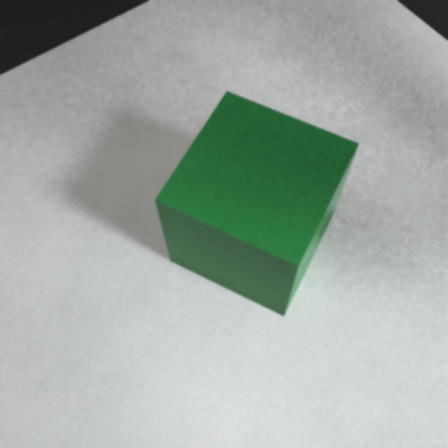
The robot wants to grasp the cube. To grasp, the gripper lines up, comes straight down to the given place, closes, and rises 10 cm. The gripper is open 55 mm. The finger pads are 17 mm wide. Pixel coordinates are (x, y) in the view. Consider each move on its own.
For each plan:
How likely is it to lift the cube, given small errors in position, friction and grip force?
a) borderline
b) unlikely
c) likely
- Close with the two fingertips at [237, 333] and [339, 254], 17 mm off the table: b
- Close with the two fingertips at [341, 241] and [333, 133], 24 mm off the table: b
